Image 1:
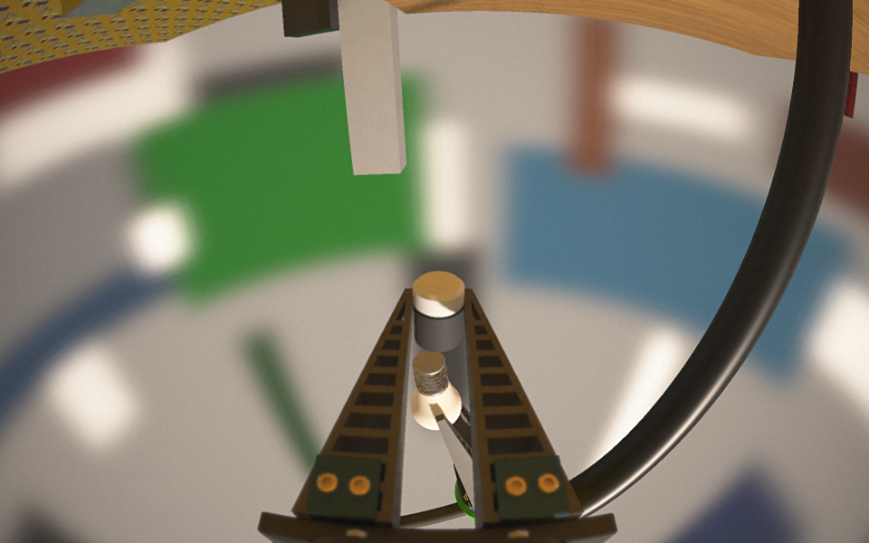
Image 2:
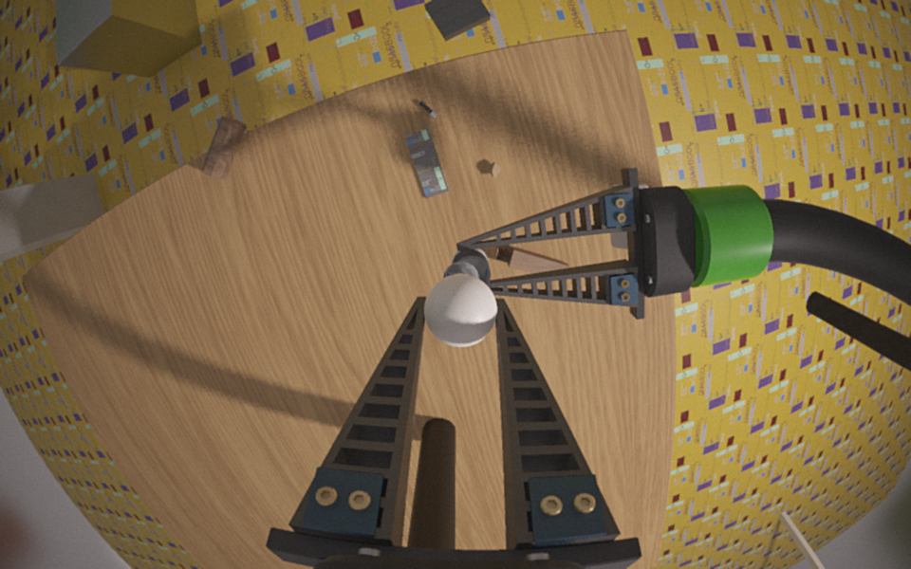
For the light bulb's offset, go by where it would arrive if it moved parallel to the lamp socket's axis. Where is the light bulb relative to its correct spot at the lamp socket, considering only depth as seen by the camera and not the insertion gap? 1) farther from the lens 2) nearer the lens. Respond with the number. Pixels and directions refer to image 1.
1
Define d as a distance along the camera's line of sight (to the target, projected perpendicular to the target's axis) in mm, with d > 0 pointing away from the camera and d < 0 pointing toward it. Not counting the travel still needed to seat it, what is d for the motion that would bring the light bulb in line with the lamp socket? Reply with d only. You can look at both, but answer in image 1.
-4.4
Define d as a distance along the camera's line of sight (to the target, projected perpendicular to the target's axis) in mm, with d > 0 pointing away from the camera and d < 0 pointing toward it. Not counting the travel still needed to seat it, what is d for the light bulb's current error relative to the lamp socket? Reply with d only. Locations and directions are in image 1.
4.4
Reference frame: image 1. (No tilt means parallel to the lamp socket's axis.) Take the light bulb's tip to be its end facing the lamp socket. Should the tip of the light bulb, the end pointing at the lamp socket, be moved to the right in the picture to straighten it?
Yes
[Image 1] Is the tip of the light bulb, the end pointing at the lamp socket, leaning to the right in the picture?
No
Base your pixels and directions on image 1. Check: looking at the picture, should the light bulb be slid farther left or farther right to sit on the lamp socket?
Farther right
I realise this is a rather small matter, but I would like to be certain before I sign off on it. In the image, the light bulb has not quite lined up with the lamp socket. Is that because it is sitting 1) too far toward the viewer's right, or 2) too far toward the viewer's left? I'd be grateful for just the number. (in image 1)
2
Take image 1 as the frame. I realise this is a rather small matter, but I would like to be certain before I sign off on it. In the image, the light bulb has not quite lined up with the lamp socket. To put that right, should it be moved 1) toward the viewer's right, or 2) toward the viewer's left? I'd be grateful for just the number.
1
